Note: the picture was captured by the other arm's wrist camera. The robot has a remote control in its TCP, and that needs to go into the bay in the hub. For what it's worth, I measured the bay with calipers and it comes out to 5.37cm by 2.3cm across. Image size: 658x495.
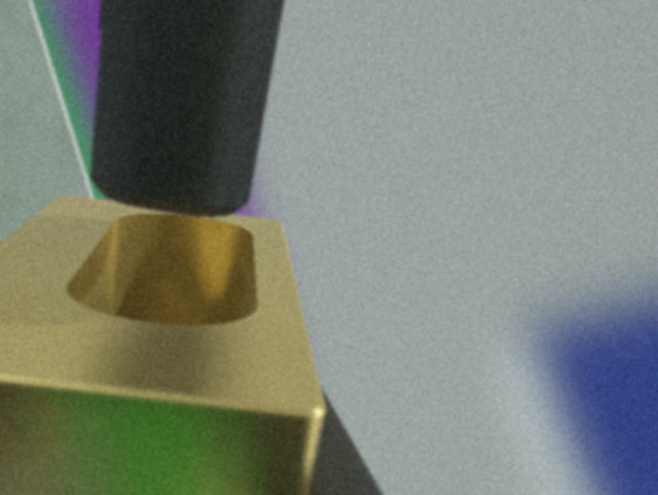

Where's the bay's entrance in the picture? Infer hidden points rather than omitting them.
(175, 256)

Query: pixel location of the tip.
(180, 176)

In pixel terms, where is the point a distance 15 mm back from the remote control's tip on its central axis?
(197, 48)

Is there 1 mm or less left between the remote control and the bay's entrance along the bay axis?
No

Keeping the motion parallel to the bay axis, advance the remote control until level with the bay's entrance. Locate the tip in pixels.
(173, 264)

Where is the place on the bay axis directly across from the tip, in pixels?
(182, 171)

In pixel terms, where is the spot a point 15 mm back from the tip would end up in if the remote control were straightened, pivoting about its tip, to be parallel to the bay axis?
(192, 47)

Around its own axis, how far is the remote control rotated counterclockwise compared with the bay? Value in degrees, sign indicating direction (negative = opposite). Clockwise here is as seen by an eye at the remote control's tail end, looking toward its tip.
0

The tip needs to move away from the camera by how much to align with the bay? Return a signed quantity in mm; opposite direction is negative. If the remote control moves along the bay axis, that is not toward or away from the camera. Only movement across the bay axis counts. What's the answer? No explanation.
4.1

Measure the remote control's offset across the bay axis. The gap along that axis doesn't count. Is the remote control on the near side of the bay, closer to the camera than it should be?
Yes

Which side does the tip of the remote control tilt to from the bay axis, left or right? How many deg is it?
Left, 3°
